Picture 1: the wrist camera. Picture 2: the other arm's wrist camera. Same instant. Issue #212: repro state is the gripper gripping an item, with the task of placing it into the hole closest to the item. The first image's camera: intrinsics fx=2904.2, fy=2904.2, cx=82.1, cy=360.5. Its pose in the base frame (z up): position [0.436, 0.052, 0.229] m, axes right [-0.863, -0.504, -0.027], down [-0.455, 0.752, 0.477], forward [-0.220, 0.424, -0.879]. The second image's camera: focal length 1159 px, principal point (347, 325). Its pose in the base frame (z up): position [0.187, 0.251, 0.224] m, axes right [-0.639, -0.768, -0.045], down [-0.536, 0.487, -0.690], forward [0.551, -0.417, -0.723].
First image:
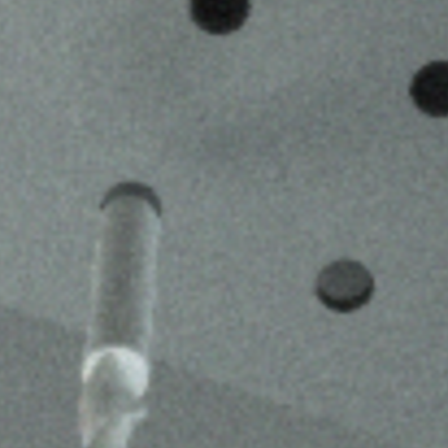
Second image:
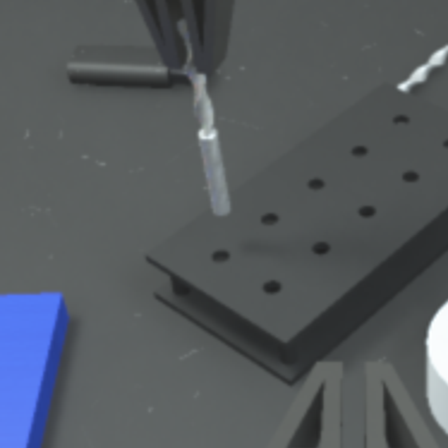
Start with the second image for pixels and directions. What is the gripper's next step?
Move the item 2.3 mm left and 4.0 mm towards the camera. Then push it straight in.
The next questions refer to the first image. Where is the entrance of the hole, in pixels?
(130, 208)
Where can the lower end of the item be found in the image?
(128, 220)
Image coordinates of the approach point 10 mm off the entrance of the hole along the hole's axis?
(129, 263)
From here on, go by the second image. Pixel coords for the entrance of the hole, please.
(220, 256)
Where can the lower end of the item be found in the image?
(222, 211)
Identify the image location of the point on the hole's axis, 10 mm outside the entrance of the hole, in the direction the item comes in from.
(215, 227)
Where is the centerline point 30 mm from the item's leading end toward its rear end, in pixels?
(204, 115)
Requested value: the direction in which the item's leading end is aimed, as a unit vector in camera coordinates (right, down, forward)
[0.07, 0.69, 0.72]
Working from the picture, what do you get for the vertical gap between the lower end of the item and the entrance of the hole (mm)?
11.8 mm
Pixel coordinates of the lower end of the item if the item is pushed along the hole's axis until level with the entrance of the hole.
(227, 244)
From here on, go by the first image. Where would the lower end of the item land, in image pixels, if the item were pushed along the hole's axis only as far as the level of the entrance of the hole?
(130, 156)
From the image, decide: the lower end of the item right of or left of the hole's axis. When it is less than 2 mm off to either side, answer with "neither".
neither
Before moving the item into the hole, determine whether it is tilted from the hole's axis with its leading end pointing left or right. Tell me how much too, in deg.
Right, 1 deg
